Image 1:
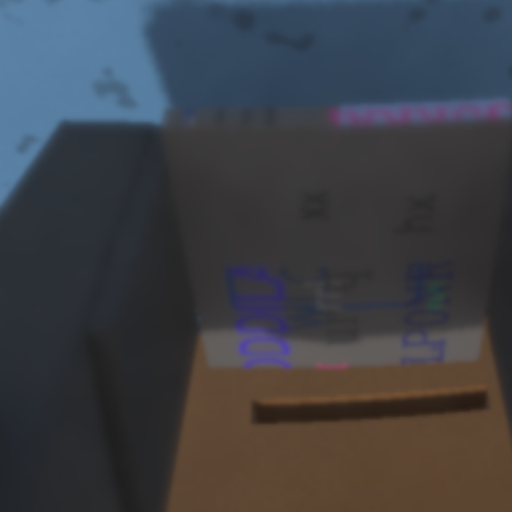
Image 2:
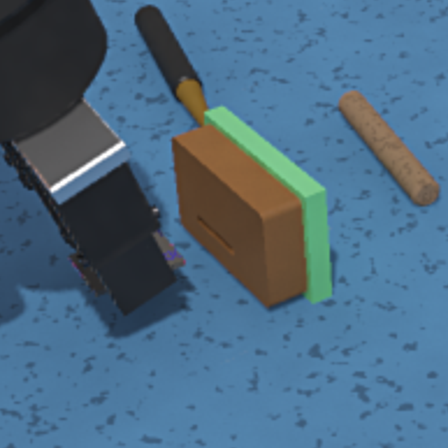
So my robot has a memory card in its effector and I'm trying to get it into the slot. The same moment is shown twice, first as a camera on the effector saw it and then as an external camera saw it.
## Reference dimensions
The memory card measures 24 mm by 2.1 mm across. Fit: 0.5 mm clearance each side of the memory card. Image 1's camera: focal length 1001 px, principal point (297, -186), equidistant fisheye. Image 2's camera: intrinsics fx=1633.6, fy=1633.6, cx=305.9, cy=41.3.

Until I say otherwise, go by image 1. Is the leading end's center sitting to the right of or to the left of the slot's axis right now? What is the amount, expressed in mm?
1.9 mm left
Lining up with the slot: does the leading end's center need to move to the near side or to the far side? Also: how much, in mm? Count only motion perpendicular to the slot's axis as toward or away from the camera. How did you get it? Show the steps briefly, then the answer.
Image 1: leading end at (343, 357), slot at (369, 407)
Image 2: leading end at (171, 244), slot at (215, 234)
Let g be the gap along the axis, d the offset away from image 1's camera, and s the offset to the right in image 1
s ≈ -1.9 mm
In image 1 it looks 4.9 mm out along the axis: 0.48 g + 0.88 d + 0.02 s = 4.9
In image 2 it looks 14.9 mm out along the axis: 0.93 g + 0.19 d + 0.31 s = 14.9
Solving: g = 17.5 mm, d = -3.9 mm
So: 3.9 mm to the far side
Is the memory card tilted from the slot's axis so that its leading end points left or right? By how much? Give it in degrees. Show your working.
Leading end at (343, 357)
30 mm back along its center line: (338, 134)
If it were straight, that would be at (310, 135)
The difference has a component of 27.2 px right
At about 14.5 px/mm, that's 27.2 / 14.5 = 1.9 mm
Its rear end leans asin(1.9 / 30) = 4° that way, so its leading end points left
So: 4° left
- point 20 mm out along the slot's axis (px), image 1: (357, 306)
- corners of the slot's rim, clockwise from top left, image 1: (251, 399), (486, 384), (490, 409), (250, 424)
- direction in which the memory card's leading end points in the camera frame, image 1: [0.04, 0.88, 0.47]
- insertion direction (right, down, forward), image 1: [0.11, 0.88, 0.46]
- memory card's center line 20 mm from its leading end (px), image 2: (115, 264)
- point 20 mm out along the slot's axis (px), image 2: (163, 255)
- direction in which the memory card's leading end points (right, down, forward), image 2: [0.88, -0.27, 0.40]
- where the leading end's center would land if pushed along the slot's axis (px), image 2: (216, 227)
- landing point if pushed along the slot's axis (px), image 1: (355, 440)
